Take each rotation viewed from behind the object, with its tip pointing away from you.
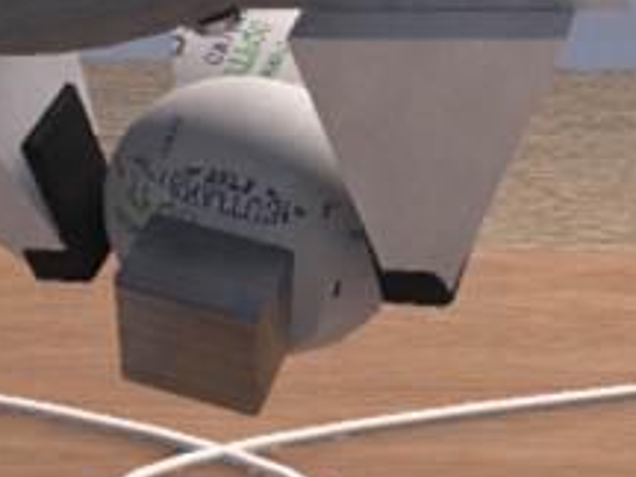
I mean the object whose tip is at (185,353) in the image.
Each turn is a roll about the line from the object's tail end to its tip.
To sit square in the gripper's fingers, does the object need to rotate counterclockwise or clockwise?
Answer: clockwise

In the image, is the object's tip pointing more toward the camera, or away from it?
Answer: toward

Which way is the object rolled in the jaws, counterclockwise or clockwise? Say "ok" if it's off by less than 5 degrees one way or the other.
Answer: counterclockwise
